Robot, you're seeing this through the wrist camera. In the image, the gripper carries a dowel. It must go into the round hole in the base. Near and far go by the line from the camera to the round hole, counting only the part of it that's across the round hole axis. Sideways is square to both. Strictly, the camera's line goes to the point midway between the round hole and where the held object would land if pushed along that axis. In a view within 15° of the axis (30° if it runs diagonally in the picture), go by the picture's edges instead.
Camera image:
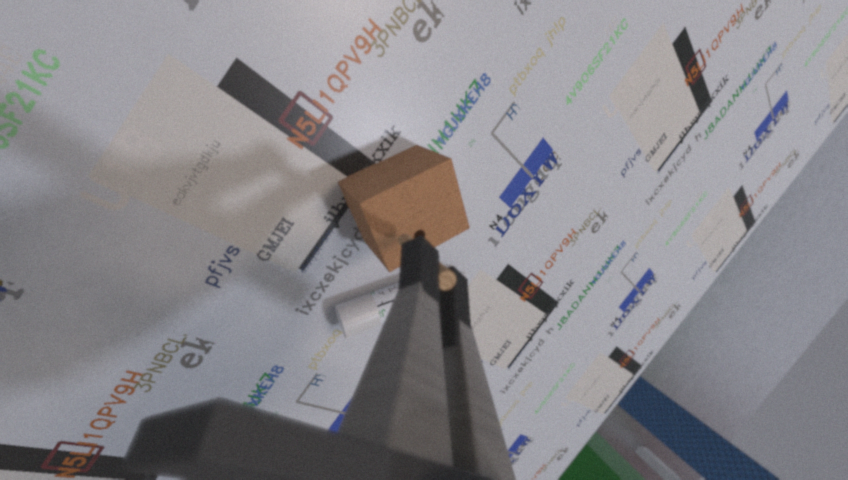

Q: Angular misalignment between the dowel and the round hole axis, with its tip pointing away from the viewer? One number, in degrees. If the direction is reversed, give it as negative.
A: 14
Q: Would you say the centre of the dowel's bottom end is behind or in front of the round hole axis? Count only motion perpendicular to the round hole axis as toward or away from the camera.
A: In front
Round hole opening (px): [419, 236]
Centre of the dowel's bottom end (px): [404, 240]
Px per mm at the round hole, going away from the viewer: 1.9
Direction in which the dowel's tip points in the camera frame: [-0.28, -0.23, 0.93]
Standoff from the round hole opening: 7.6 mm
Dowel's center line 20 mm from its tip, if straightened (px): [427, 261]
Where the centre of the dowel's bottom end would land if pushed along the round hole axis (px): [397, 233]
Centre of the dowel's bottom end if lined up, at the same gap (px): [427, 242]
